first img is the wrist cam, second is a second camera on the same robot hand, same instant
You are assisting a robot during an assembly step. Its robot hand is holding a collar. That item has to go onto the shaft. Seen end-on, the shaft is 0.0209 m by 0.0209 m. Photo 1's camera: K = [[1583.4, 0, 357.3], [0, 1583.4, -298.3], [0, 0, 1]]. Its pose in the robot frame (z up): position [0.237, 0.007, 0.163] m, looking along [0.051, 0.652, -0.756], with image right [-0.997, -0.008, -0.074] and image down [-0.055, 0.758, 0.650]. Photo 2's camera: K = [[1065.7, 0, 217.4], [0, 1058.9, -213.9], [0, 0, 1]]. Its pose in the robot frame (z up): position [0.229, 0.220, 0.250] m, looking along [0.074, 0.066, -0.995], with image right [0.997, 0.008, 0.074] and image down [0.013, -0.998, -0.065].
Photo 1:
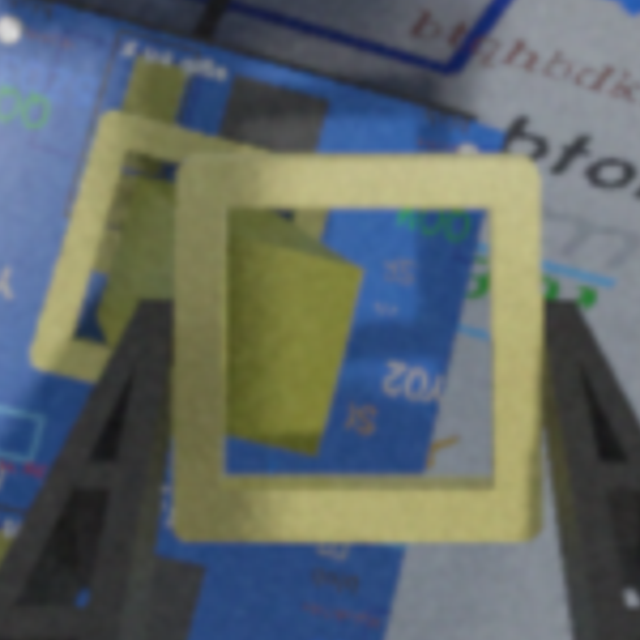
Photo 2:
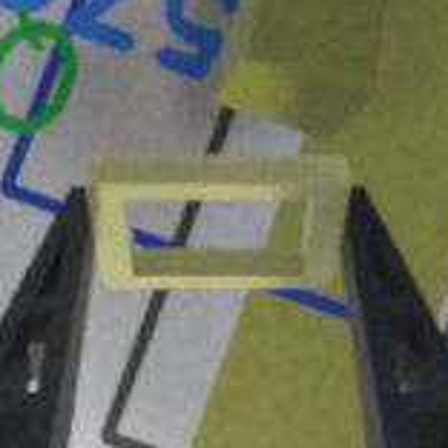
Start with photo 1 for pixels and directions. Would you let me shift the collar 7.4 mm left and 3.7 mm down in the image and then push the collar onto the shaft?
No. Swing the collar's back end 14° right and 4° up in the image, pivoting on its leading end. Roll it 16° clockwise, as seen from its back end. Then make that move, and guide it straight on.
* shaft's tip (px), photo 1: (255, 340)
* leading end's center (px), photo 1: (357, 335)
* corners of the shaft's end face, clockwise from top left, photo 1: (193, 224), (364, 269), (317, 457), (140, 415)
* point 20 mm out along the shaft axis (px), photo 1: (289, 378)
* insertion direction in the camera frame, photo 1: [-0.24, 0.19, 0.95]
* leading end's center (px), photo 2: (217, 211)
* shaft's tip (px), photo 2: (289, 98)
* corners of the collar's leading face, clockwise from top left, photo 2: (87, 153), (348, 153), (329, 260), (106, 260)
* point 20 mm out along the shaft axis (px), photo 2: (264, 219)
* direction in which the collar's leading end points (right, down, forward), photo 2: [0.00, -0.69, 0.72]
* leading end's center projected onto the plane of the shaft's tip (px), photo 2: (244, 98)
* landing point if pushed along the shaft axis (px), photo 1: (318, 304)

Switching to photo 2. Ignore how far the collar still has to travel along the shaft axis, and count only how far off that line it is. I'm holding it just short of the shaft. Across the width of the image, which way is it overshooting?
To the left.

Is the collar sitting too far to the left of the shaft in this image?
Yes

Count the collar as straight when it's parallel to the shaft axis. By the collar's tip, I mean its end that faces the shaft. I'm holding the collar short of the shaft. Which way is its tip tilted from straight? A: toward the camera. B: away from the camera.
B

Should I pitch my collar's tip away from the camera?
No.

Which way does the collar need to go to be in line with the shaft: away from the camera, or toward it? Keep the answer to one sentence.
It needs to go toward the camera.
